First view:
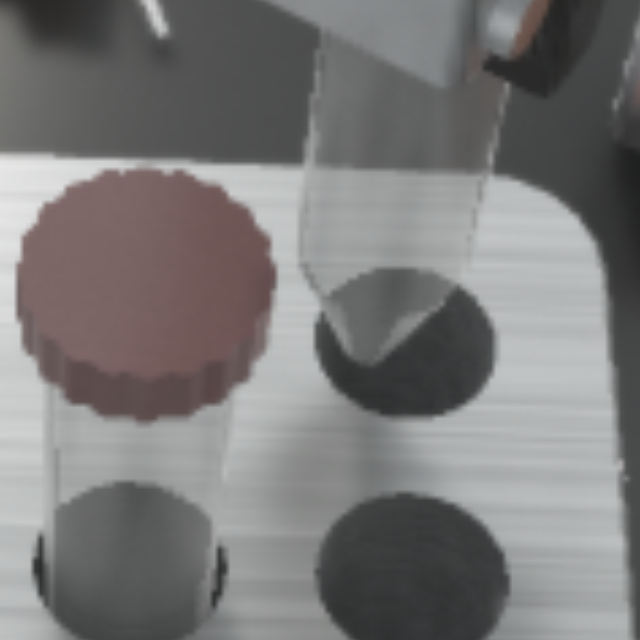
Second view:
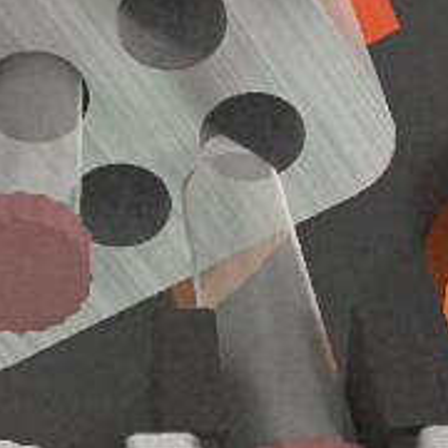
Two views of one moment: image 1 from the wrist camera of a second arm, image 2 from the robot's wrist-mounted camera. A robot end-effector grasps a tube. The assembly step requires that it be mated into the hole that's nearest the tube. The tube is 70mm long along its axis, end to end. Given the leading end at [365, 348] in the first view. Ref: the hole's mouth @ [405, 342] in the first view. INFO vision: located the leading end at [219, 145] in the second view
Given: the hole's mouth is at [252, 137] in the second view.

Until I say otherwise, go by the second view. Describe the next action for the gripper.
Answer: Swing the tube's back end 3 degrees left, pivoting on its leading end. Shift the tube 5 mm right and 2 mm to the far side. Then guide it straight in.

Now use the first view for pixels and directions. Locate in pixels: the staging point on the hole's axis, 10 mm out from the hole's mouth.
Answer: [421, 270]

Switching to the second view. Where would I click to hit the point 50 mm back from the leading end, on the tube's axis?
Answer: [277, 394]

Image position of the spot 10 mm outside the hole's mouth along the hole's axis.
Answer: [259, 178]

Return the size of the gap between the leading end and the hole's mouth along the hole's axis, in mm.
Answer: 4 mm

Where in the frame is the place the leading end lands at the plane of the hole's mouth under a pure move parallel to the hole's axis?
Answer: [217, 129]

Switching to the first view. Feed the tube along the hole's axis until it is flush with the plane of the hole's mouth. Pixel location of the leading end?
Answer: [360, 375]

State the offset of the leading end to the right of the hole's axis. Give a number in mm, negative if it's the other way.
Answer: -3

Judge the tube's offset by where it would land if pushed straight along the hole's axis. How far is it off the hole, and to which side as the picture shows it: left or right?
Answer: 3 mm to the left
